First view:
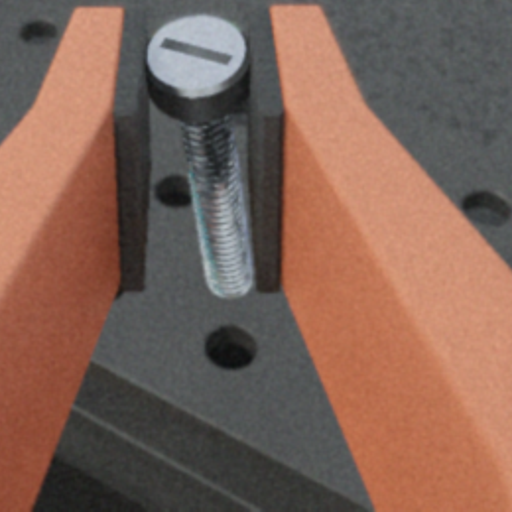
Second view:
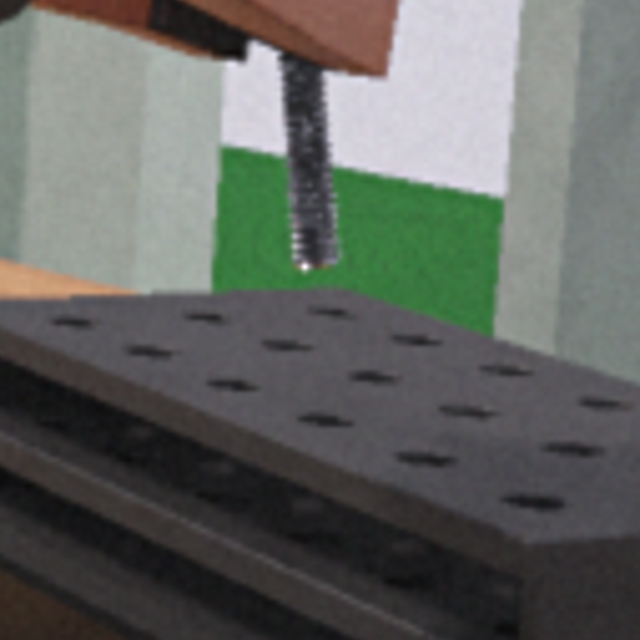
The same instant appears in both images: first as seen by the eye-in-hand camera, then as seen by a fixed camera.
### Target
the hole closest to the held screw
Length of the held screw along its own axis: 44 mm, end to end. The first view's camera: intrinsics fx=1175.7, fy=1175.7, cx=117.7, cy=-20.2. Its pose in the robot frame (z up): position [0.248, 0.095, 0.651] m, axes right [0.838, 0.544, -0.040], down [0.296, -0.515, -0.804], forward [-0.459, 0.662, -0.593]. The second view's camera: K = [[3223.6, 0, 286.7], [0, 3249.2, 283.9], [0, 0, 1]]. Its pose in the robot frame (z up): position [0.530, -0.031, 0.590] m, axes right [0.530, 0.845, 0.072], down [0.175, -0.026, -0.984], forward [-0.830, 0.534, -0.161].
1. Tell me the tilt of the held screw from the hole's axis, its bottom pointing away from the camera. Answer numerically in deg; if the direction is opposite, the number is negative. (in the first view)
+8
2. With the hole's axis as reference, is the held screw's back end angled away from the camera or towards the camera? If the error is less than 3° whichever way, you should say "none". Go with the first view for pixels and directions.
towards
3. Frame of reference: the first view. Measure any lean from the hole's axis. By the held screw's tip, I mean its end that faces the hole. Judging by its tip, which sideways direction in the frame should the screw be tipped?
Left
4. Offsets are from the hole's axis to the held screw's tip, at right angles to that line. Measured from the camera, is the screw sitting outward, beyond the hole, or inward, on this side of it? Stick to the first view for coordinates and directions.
Inward
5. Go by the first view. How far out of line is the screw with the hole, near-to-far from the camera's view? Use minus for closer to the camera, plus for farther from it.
-4.7 mm
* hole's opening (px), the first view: (230, 345)
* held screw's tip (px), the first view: (230, 279)
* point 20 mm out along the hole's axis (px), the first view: (233, 252)
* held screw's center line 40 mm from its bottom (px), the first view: (199, 76)
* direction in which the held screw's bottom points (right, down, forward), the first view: [0.15, 0.72, 0.68]
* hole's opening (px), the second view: (326, 419)
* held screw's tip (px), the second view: (317, 263)
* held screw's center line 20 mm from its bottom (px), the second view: (304, 102)
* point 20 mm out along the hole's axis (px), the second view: (337, 260)
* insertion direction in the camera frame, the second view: [-0.07, 0.98, 0.16]
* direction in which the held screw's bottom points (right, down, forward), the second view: [0.08, 0.97, 0.23]
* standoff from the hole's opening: 20.1 mm
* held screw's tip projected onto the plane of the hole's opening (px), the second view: (305, 424)
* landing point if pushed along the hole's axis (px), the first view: (227, 373)
